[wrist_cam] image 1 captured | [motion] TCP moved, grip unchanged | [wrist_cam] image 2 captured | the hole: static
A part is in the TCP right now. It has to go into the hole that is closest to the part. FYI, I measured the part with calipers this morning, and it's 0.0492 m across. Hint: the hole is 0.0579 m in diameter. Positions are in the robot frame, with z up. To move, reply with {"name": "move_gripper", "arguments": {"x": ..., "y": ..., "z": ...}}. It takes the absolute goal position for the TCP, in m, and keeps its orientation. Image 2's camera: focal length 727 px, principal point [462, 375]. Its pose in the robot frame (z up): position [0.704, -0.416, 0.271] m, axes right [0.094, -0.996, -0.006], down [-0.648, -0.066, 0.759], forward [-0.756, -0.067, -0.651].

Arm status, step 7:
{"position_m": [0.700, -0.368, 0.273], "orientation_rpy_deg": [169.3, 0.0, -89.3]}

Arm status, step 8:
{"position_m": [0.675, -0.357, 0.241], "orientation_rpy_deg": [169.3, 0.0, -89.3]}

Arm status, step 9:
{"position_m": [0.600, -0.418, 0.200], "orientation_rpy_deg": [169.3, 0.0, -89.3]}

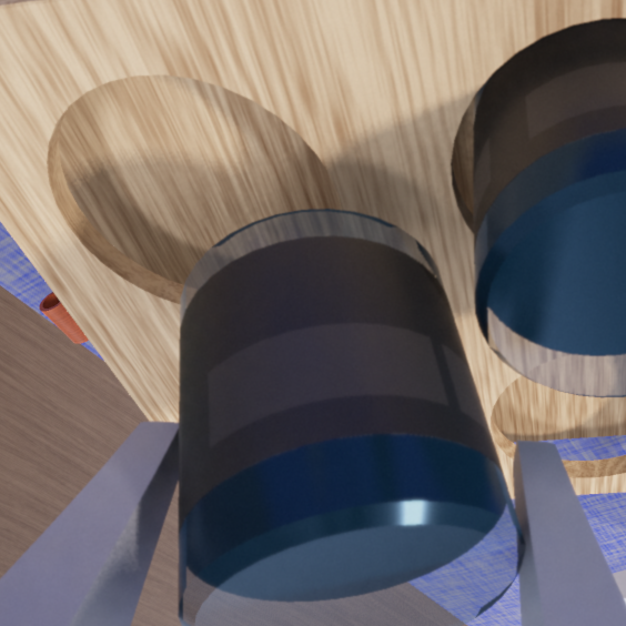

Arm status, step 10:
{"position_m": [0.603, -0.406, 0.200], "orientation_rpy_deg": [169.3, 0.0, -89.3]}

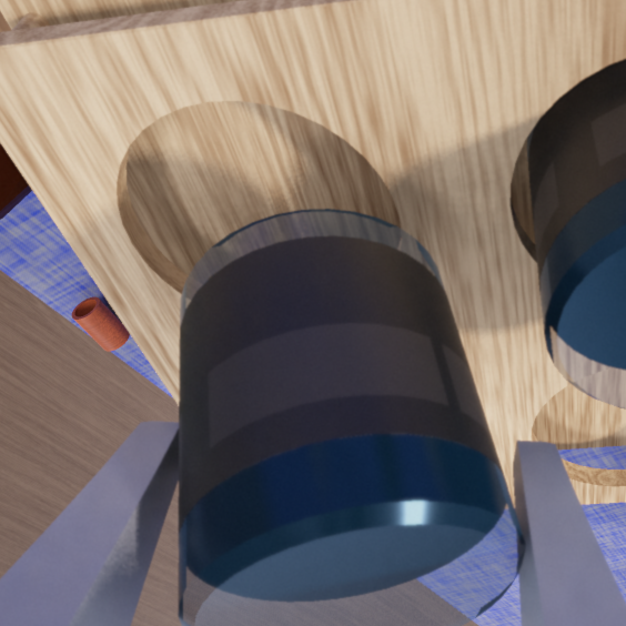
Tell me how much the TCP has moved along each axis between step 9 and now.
[0.003, 0.012, 0.000]
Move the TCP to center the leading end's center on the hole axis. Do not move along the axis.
{"name": "move_gripper", "arguments": {"x": 0.603, "y": -0.392, "z": 0.200}}
